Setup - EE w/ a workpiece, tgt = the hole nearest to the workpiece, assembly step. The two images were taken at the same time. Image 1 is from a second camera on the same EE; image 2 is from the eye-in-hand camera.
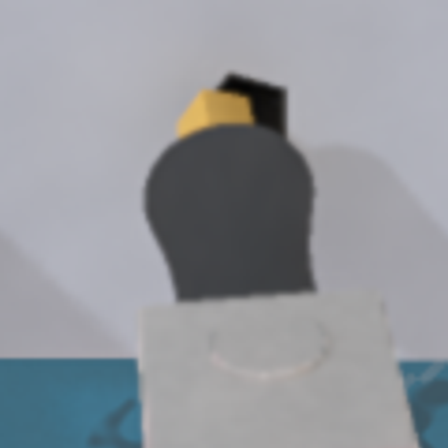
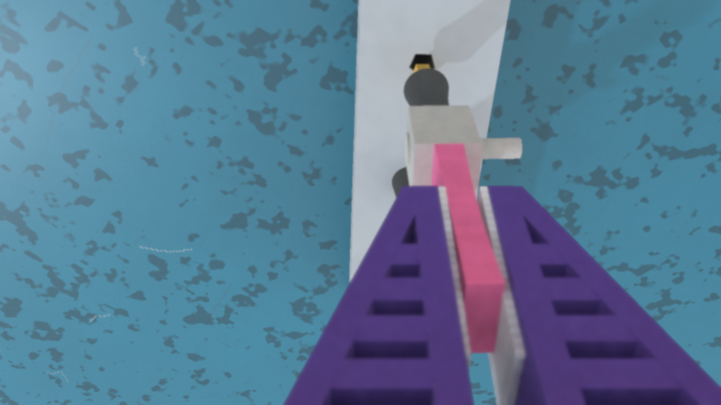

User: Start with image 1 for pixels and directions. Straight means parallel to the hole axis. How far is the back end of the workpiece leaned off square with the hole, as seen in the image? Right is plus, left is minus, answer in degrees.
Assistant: 6°
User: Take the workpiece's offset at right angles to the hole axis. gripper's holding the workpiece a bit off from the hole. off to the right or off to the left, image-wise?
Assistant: to the left
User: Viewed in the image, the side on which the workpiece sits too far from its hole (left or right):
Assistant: Left
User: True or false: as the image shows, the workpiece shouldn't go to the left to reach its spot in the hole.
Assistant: True
